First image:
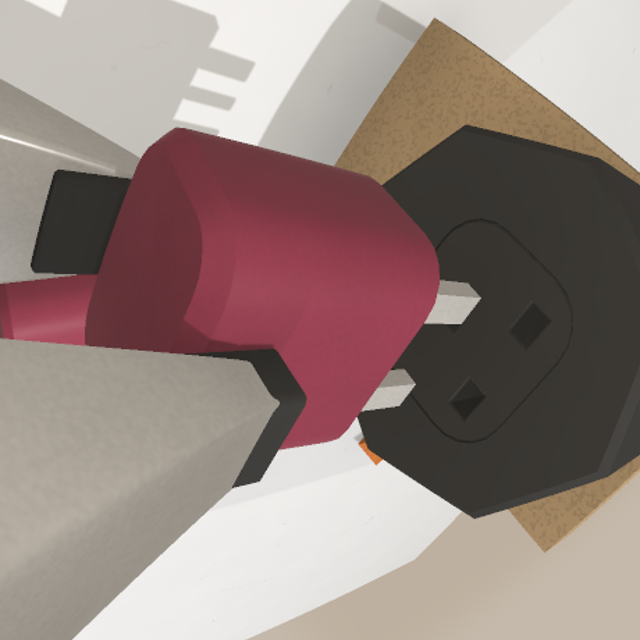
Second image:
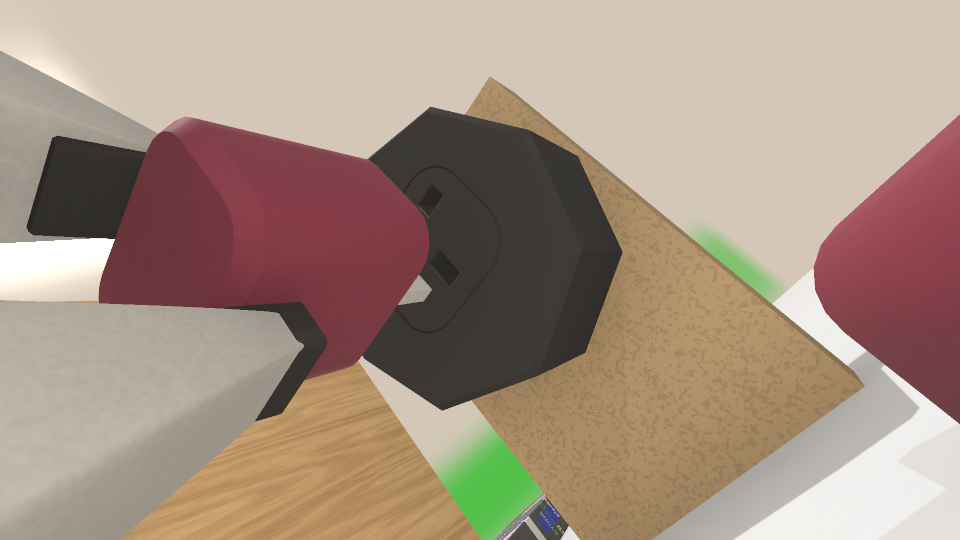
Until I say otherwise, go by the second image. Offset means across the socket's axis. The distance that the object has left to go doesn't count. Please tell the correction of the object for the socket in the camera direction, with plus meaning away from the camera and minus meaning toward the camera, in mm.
+4.2 mm

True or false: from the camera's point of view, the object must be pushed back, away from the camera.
True

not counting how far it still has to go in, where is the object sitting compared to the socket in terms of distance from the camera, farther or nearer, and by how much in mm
nearer, 4.2 mm

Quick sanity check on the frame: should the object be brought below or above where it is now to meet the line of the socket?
Above

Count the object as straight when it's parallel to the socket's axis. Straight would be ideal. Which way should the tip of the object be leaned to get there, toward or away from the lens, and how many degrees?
Toward the lens, 2°
